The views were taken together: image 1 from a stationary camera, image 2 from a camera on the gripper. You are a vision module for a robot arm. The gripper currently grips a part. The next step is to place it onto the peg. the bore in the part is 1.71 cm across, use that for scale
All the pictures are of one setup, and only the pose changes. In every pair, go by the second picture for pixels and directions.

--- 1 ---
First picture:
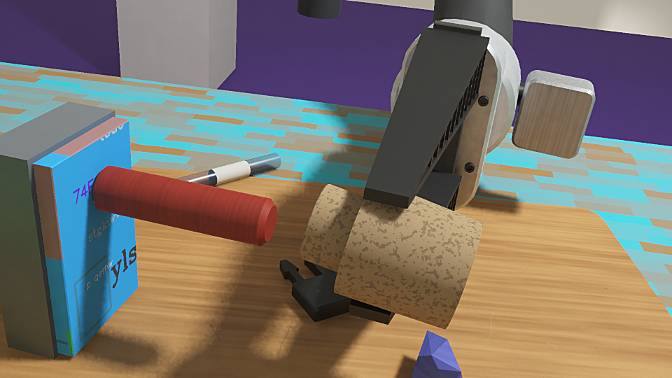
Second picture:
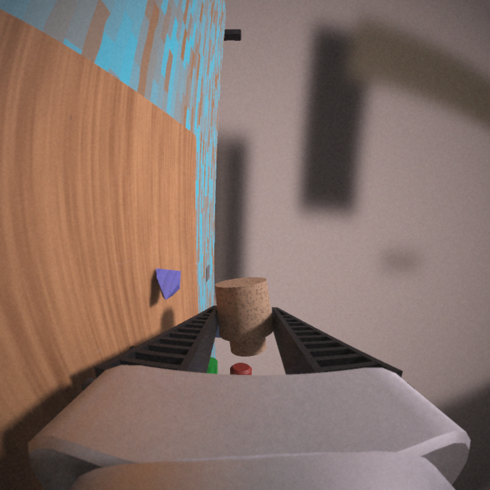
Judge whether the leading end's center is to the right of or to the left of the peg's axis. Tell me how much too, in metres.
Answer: right, 0.005 m
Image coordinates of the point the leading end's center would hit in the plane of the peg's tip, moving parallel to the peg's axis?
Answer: [247, 366]
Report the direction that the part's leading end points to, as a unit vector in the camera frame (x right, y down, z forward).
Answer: [0.11, 0.99, 0.02]
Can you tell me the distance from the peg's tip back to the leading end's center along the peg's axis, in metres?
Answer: 0.015 m

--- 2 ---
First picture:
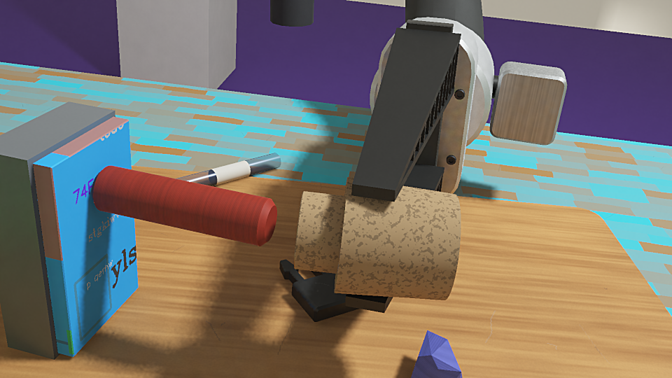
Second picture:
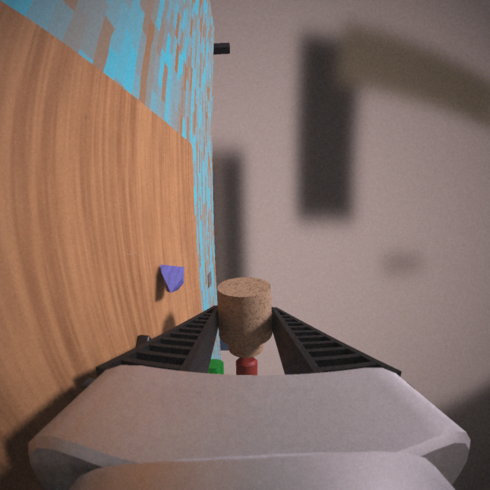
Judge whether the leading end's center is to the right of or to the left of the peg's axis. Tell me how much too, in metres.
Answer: 0.000 m
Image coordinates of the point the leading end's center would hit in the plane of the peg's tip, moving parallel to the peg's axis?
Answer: [246, 359]
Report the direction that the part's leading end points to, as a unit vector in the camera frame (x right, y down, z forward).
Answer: [0.03, 0.98, 0.21]
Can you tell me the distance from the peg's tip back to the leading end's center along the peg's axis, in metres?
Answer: 0.010 m

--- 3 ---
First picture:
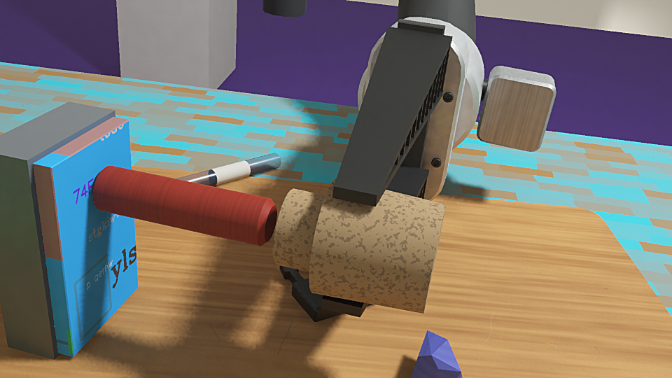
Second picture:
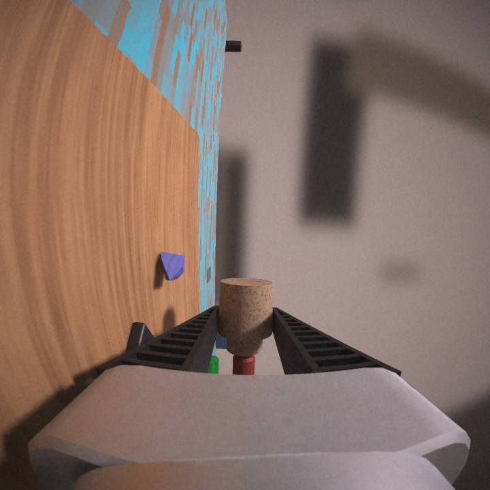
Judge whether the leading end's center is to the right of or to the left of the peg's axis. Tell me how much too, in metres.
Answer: 0.000 m
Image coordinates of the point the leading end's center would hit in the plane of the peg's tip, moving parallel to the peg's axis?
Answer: [244, 355]
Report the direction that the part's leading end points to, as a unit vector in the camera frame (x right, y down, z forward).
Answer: [-0.03, 1.00, 0.00]
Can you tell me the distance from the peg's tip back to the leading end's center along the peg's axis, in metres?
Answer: 0.005 m
